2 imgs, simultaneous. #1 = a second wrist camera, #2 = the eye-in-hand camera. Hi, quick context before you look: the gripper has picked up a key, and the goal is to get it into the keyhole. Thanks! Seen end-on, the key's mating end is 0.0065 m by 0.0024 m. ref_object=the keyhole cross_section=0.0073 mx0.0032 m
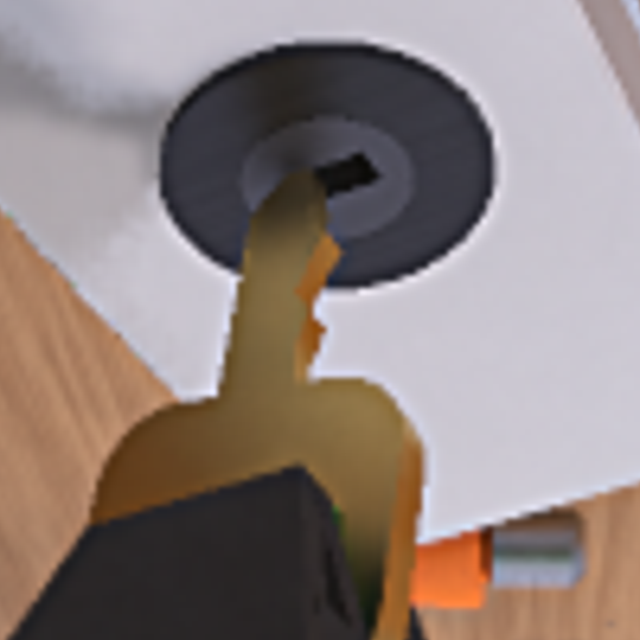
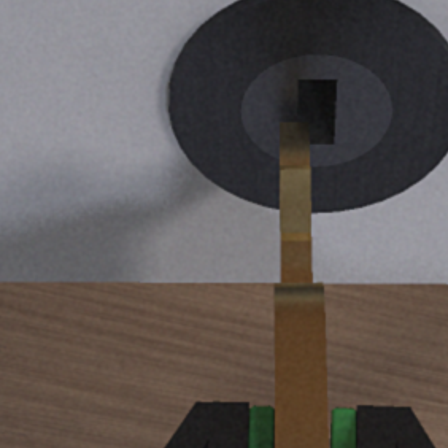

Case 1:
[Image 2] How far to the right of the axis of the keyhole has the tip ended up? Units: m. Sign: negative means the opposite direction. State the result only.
-0.0019

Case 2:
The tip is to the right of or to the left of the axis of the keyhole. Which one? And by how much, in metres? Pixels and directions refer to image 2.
0.0019 m left

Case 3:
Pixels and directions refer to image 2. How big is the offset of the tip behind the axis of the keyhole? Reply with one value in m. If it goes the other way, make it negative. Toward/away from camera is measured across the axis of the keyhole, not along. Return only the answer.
0.0007

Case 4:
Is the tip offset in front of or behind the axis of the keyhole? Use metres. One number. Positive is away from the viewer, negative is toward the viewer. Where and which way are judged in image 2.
0.0007

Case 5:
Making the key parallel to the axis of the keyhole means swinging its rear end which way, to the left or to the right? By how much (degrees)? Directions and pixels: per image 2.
0°

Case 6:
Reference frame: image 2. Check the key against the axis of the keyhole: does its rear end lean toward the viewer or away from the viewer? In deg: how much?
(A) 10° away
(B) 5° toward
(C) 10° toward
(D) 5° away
A

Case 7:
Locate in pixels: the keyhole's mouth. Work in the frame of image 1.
(327, 181)

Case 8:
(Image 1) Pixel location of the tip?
(306, 181)

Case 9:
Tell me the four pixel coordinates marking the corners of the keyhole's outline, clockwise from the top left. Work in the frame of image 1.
(272, 184), (363, 150), (382, 178), (292, 211)

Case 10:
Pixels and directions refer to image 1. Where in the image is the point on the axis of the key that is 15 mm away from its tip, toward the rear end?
(275, 356)

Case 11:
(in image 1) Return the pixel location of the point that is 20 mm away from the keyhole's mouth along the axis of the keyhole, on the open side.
(334, 403)

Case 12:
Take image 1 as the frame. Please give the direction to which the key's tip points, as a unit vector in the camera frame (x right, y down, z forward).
[0.15, -0.81, 0.56]

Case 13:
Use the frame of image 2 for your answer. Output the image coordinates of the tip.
(294, 129)

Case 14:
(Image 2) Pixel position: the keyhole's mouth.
(316, 112)

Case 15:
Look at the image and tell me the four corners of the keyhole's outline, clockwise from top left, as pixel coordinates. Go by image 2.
(297, 78), (337, 79), (334, 144), (296, 144)

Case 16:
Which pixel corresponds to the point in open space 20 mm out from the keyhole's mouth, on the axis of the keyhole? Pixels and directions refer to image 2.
(319, 299)

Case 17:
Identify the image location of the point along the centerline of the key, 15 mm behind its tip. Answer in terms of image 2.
(296, 286)

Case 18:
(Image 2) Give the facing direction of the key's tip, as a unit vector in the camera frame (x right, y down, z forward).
[-0.02, -0.85, 0.52]

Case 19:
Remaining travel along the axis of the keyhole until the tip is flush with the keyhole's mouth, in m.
0.0013 m

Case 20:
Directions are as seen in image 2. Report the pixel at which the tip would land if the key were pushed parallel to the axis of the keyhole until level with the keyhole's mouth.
(293, 119)

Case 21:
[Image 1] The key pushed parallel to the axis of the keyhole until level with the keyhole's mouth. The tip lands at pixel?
(306, 169)
